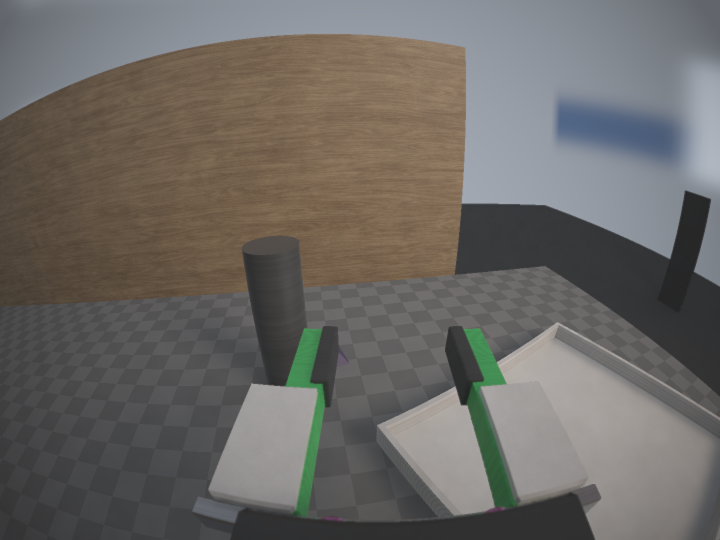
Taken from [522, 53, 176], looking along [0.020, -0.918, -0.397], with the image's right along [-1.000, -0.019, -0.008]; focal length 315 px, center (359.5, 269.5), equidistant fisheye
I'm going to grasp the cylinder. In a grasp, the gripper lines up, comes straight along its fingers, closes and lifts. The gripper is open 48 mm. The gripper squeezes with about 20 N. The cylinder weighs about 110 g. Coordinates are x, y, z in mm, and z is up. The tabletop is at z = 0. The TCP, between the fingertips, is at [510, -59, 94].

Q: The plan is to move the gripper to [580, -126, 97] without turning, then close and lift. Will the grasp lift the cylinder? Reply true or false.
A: true

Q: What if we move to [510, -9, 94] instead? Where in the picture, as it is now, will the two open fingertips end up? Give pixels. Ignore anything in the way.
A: [327, 430] and [476, 427]

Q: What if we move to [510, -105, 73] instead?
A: [345, 322] and [425, 322]

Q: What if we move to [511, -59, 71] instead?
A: [339, 377] and [437, 377]

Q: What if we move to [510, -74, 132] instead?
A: [337, 247] and [448, 248]
